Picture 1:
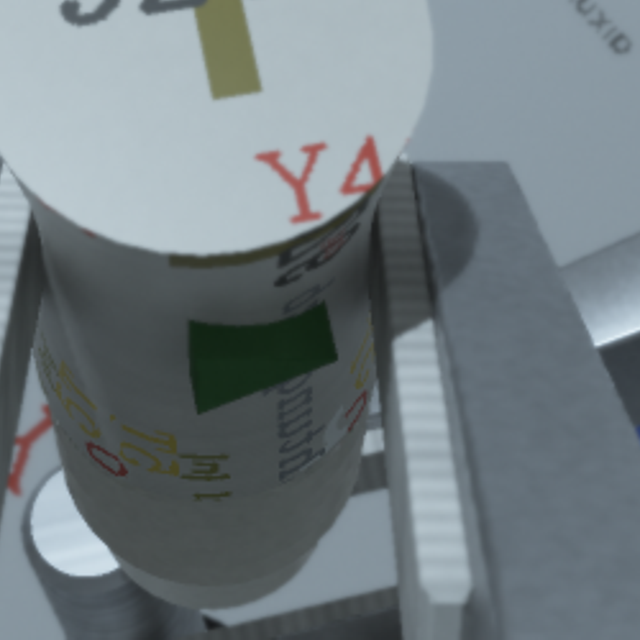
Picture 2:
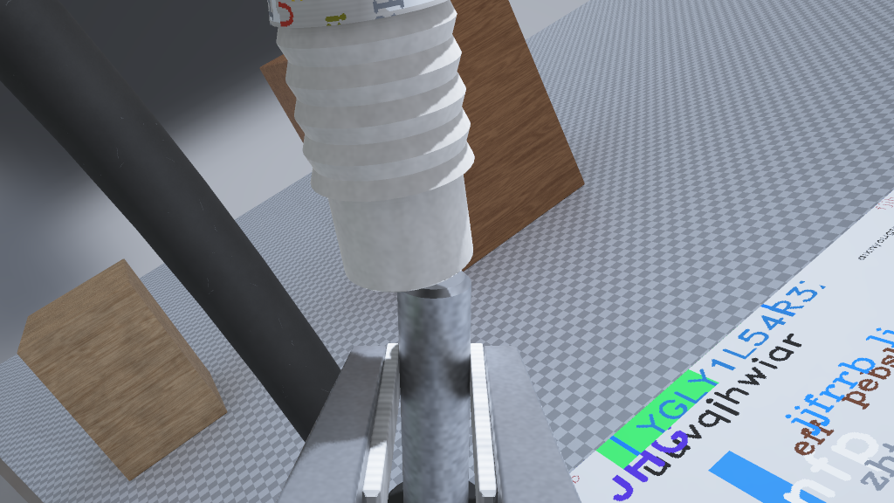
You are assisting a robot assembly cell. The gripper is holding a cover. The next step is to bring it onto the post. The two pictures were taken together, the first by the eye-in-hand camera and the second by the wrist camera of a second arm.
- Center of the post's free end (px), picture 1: (91, 516)
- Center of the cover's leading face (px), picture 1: (212, 489)
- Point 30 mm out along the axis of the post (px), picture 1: (9, 316)
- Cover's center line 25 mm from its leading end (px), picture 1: (209, 359)
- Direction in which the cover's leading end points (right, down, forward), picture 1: [0.00, 0.54, 0.84]
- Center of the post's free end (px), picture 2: (434, 276)
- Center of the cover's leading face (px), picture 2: (409, 259)
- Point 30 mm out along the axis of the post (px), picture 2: (432, 55)
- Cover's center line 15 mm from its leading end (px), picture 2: (388, 145)
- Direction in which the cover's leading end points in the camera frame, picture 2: [0.13, 0.88, 0.46]
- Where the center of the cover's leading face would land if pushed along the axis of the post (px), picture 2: (410, 305)
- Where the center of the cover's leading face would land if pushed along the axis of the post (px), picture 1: (222, 527)
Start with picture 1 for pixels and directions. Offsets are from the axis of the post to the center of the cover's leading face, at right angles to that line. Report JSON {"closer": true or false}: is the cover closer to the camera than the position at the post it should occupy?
{"closer": true}
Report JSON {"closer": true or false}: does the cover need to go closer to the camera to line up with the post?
{"closer": false}
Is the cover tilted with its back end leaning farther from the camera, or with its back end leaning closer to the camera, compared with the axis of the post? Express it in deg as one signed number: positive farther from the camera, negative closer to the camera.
-8.4
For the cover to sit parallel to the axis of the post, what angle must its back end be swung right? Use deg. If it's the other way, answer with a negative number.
-3.8
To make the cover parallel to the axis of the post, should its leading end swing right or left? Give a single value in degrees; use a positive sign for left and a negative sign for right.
-3.8
